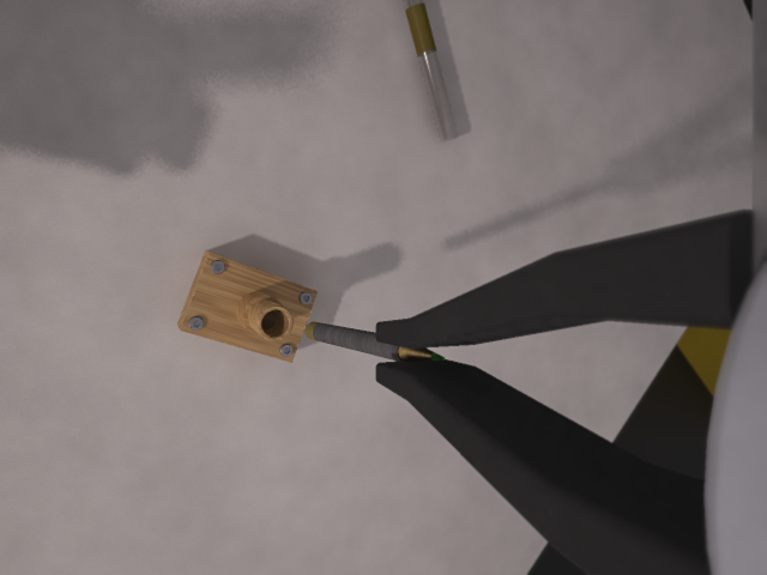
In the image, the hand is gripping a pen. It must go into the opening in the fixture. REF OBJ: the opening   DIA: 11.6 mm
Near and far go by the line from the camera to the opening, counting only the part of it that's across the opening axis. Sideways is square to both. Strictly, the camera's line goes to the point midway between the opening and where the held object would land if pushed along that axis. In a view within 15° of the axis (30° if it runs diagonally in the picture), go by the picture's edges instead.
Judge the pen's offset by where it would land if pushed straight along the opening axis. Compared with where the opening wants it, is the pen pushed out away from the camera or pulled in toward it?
Pushed out

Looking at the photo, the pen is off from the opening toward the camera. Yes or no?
No

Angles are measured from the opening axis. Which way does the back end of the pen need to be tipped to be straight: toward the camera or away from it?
The back end needs to be tipped toward the camera.

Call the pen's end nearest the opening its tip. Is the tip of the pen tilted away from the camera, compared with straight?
No

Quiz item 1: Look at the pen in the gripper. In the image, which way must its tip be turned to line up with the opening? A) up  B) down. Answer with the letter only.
A

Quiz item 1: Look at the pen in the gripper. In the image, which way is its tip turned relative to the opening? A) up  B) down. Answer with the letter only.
B
